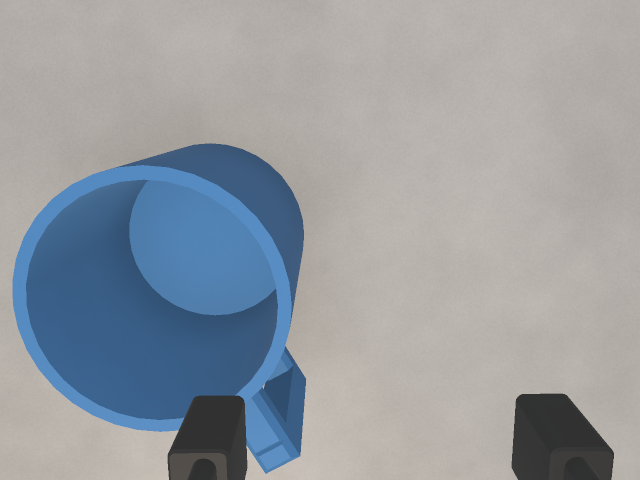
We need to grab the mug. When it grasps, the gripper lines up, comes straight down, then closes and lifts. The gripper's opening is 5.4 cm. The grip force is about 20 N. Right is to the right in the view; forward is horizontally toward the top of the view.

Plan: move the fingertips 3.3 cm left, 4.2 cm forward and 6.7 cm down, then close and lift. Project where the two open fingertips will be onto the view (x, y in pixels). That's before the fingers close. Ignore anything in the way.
(161, 185) and (343, 183)

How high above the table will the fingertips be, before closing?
5.2 cm

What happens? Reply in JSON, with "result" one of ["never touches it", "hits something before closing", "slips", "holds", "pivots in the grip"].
{"result": "hits something before closing"}

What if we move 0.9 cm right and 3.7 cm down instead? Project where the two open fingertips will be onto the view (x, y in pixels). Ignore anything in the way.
(299, 358) and (504, 356)

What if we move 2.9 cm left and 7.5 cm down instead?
(188, 309) and (354, 308)

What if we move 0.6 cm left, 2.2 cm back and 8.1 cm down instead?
(262, 365) and (419, 364)

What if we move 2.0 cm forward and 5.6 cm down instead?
(270, 265) and (458, 263)
